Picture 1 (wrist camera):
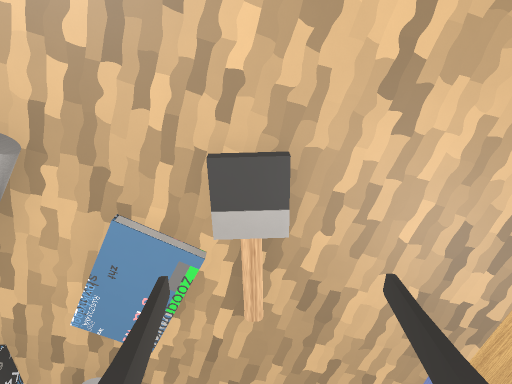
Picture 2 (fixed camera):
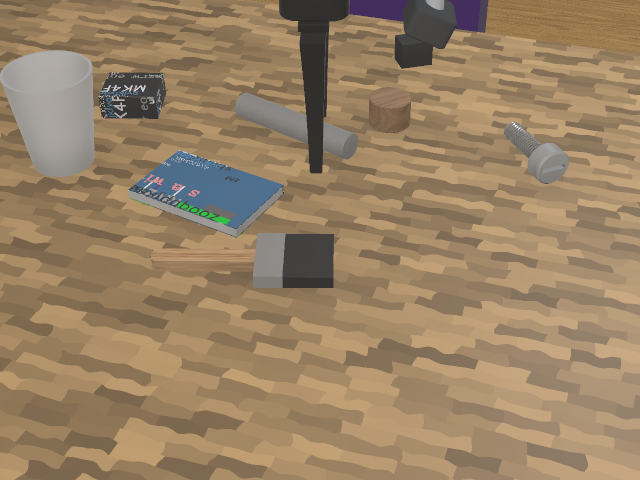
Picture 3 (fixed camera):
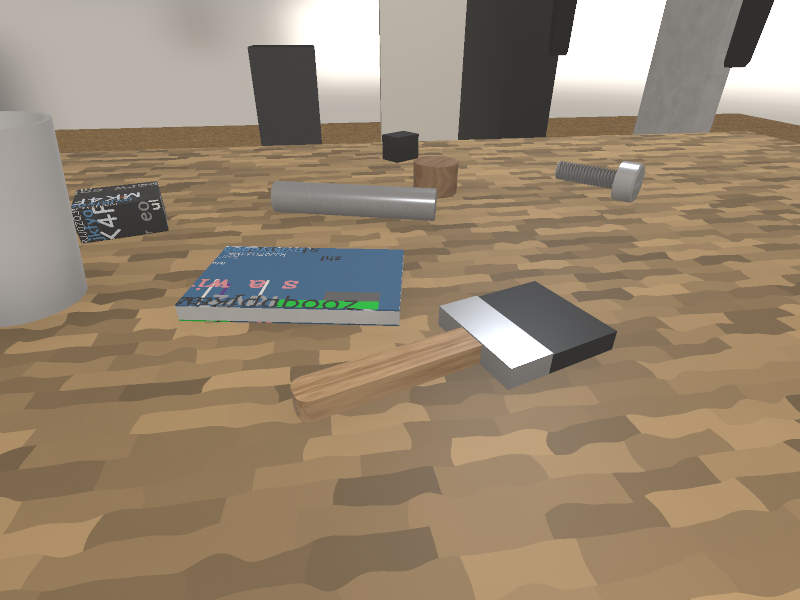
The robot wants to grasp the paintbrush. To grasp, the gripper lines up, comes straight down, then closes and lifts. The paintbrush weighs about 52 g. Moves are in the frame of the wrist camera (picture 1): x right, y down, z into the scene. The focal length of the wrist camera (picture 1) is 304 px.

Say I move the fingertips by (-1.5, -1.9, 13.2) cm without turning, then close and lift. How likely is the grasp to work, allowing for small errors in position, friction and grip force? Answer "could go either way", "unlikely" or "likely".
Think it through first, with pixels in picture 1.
Open fingertips: (197, 211) and (298, 211)
Their height above the table: 1.0 cm
Way in: clear.
The fingers overlap it by 0.3 cm from their tips.
Width at the pads: 6.3 cm
Once gripped, the pads press on it head-on.
Weight: about 52 g
Center of mass: (251, 226), 1.6 cm horizontally from the middle of where it's gripped
The pads can hold that.
Answer: likely

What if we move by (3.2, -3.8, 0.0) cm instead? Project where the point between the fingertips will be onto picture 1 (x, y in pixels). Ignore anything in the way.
(360, 183)

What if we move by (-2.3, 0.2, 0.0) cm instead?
(217, 288)

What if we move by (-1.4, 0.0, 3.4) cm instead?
(245, 262)

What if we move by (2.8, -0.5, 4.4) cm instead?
(323, 247)

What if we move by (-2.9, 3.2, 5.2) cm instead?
(219, 311)

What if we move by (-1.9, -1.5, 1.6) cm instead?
(230, 238)

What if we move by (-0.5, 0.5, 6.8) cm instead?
(261, 257)
